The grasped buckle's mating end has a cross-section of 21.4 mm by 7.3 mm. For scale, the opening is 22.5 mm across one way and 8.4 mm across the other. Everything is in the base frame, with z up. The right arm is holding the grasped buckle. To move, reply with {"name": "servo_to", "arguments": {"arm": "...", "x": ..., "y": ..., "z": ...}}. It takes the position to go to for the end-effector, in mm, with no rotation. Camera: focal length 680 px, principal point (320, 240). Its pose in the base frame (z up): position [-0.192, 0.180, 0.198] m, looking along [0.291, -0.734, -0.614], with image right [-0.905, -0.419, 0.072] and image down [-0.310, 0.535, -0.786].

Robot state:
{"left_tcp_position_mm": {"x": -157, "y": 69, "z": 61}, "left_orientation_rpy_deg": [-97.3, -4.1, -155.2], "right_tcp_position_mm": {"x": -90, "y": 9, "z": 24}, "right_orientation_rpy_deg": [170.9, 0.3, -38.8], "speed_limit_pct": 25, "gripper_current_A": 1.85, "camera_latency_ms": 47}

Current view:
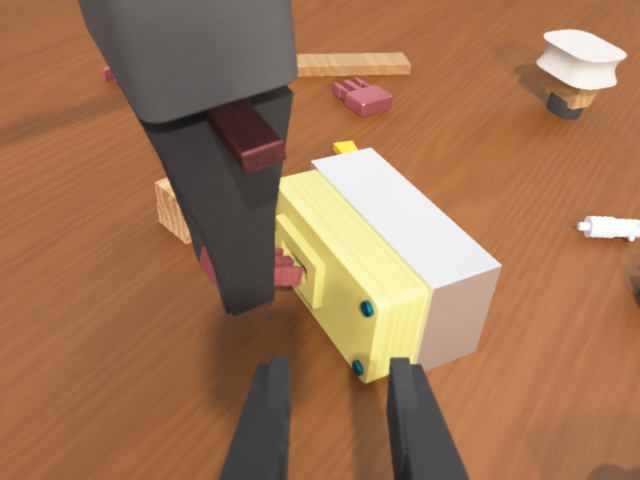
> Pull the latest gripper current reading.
1.85 A

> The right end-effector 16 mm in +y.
{"name": "servo_to", "arguments": {"arm": "right", "x": -90, "y": 25, "z": 24}}
